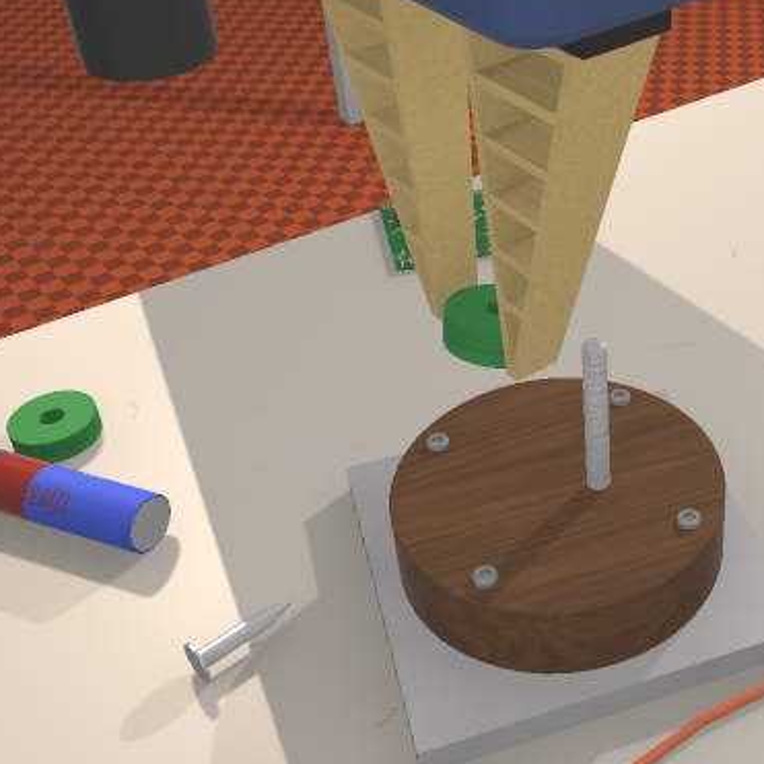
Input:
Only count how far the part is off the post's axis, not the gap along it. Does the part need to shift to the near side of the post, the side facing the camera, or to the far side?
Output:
far
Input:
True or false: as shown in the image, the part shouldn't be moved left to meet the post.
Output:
True
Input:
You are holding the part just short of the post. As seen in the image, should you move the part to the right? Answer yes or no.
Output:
Yes
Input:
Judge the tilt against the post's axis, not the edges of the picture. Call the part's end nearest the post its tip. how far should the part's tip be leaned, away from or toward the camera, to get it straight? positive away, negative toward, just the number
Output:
+9°
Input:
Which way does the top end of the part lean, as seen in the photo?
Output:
Right
